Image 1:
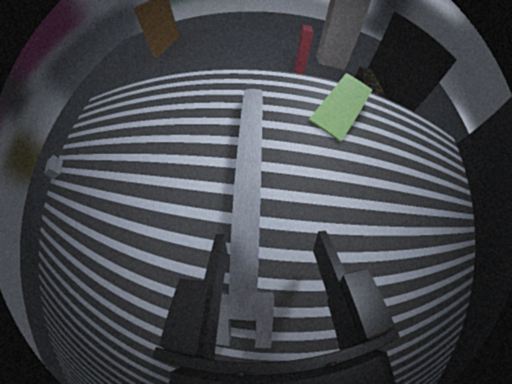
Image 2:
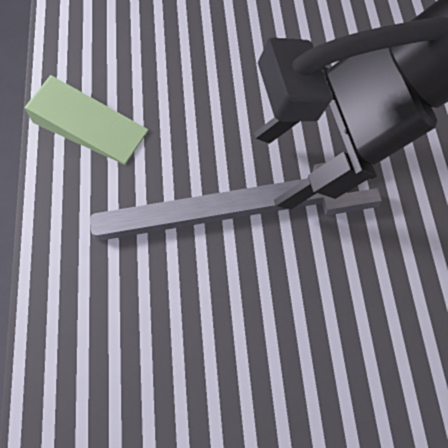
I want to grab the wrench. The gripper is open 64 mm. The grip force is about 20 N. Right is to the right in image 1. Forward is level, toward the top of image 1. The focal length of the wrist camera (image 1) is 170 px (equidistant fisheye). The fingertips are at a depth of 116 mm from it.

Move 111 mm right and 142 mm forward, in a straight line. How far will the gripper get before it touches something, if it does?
All the way
